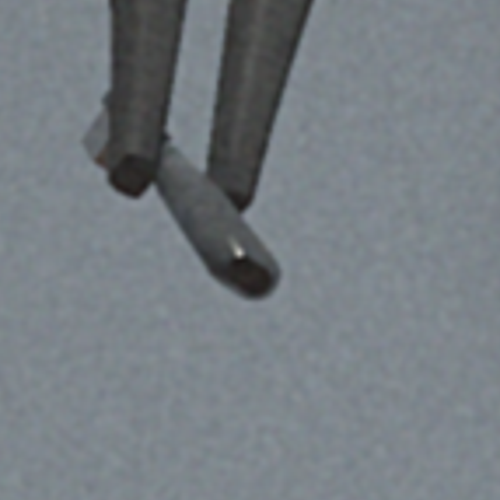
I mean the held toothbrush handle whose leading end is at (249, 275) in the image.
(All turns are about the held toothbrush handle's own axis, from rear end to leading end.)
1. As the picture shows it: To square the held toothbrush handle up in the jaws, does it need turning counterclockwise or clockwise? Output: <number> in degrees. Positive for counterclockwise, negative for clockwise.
14
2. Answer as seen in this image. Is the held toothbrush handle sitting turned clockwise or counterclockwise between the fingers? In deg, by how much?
Clockwise, 14°
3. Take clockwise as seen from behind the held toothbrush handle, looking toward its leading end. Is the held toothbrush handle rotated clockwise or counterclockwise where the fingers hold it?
Counterclockwise
